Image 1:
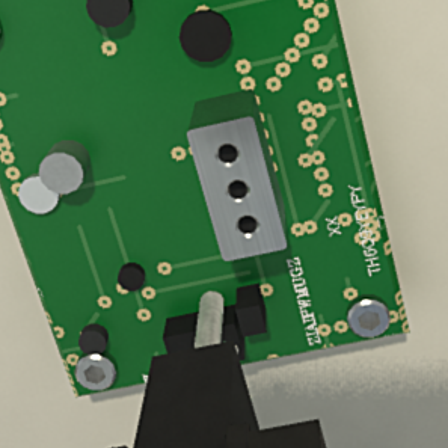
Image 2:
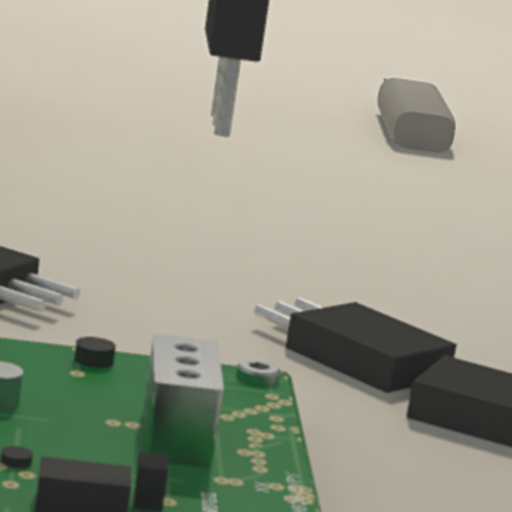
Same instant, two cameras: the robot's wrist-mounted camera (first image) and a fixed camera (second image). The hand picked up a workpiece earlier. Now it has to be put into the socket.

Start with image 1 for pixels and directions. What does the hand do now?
It's lined up and straight, so slide it straight in.
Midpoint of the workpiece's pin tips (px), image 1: (226, 351)
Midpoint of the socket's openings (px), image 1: (237, 190)
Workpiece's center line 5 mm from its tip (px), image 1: (224, 392)
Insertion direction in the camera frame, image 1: [0.03, -0.25, 0.97]
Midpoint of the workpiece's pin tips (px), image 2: (220, 125)
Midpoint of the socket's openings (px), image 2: (187, 360)
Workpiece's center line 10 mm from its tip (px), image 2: (231, 43)
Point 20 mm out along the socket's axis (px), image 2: (208, 209)
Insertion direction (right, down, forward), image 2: [-0.15, 0.91, 0.38]
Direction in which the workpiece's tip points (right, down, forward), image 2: [-0.15, 0.91, 0.38]
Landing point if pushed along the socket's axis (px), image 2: (187, 360)
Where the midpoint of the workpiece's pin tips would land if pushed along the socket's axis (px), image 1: (237, 190)
